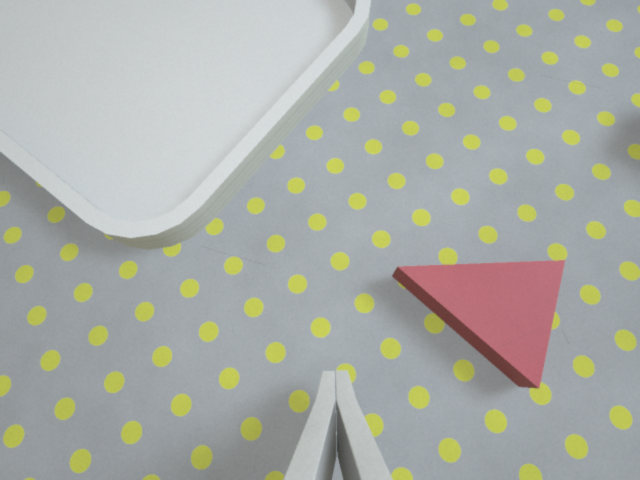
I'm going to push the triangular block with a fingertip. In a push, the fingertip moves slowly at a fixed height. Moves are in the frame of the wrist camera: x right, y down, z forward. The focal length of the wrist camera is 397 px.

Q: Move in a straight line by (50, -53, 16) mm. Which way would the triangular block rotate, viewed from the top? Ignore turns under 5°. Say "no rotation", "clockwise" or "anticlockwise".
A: clockwise
